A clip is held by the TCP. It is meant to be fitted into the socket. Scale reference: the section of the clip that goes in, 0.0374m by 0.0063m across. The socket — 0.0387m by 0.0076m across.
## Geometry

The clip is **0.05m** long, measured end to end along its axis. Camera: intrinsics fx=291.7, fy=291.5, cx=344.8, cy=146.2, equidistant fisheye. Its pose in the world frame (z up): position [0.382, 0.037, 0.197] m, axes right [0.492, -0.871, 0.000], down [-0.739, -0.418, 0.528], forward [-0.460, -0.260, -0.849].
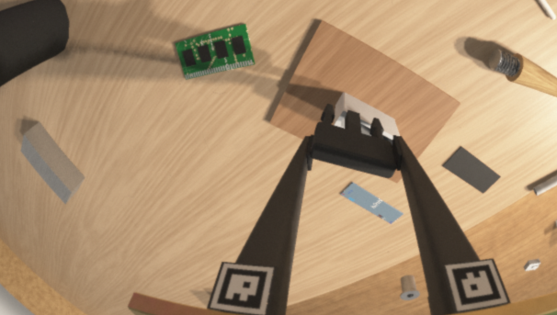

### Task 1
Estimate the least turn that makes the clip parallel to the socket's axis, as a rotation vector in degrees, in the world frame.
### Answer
[0, 0, 0]

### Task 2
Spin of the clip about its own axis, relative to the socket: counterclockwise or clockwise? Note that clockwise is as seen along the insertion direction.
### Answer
Counterclockwise

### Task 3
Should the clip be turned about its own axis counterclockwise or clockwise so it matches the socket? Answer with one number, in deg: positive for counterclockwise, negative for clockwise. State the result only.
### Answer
-11.4

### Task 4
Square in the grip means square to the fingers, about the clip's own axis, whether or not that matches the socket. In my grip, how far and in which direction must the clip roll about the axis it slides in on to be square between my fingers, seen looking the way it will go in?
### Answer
18.1° counterclockwise

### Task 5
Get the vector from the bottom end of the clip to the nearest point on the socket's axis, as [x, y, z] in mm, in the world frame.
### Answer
[-6.2, -15.6, 0.0]

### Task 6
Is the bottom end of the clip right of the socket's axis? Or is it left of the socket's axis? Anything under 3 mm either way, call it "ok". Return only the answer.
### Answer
Left

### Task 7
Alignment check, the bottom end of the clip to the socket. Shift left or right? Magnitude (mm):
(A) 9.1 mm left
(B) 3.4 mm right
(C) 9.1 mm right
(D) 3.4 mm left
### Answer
C

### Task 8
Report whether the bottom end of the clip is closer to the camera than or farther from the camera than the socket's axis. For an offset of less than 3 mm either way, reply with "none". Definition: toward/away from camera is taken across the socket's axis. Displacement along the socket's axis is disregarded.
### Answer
Closer

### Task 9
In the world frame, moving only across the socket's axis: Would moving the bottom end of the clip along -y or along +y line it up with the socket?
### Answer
-y

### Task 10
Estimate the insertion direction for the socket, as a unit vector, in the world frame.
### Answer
[0.00, 0.00, -1.00]

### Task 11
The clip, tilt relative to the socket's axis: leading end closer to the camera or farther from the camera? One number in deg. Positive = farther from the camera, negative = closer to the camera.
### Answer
0.2

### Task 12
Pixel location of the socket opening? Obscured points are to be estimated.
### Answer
(368, 133)

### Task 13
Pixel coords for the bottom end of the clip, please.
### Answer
(352, 115)

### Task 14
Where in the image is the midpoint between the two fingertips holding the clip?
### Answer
(353, 142)

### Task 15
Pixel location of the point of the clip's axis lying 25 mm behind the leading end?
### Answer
(353, 135)

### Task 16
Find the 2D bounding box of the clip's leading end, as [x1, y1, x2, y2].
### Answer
[324, 103, 379, 127]

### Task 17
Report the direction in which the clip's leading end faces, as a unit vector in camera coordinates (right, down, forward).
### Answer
[0.00, -0.53, 0.85]

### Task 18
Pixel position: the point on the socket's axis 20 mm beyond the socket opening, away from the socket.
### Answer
(370, 150)

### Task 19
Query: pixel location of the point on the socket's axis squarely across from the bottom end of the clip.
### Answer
(368, 134)

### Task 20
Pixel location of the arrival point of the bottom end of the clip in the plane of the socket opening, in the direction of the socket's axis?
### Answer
(352, 115)
